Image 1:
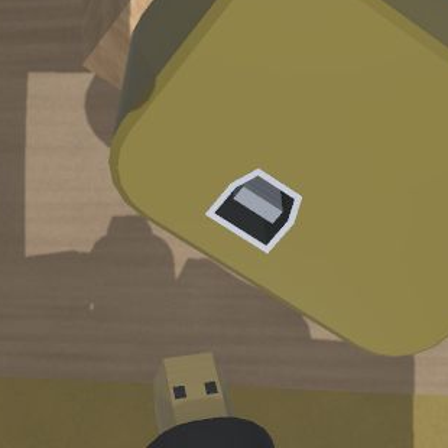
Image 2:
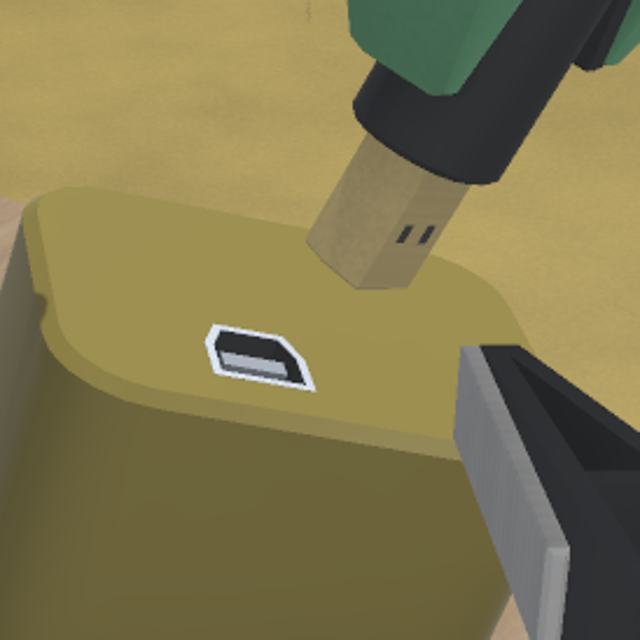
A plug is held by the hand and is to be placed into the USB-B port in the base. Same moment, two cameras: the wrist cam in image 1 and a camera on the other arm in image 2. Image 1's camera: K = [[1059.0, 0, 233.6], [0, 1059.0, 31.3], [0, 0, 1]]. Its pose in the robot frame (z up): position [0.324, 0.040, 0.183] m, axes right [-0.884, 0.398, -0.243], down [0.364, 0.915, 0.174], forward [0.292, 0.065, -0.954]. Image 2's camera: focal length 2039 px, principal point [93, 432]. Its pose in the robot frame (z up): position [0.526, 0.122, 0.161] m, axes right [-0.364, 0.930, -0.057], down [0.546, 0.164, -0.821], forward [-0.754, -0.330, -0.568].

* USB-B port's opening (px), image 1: [258, 208]
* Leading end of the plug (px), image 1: [187, 377]
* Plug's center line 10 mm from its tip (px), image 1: [202, 444]
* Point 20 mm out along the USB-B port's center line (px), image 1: [265, 302]
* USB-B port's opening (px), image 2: [256, 356]
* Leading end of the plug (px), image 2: [351, 265]
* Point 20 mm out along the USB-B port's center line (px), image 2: [324, 172]
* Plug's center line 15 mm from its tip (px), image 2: [442, 114]
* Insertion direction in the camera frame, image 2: [-0.27, 0.81, 0.52]
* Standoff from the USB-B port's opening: 18 mm
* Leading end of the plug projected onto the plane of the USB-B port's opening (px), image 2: [283, 441]
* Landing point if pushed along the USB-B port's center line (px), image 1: [190, 284]
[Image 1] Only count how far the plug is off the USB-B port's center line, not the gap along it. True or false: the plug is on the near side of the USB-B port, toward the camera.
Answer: False
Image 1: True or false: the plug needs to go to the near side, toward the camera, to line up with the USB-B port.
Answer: True
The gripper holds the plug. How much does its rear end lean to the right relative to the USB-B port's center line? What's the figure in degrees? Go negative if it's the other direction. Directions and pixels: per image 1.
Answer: +10
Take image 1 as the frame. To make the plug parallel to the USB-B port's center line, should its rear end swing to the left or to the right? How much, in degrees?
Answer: Left, 10°
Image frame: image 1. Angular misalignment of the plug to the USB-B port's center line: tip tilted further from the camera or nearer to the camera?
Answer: Nearer
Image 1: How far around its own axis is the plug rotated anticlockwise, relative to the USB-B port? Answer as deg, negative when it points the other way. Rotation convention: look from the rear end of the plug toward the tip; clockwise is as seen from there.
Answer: +37
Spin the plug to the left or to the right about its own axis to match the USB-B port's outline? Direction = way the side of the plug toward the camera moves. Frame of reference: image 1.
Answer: Right
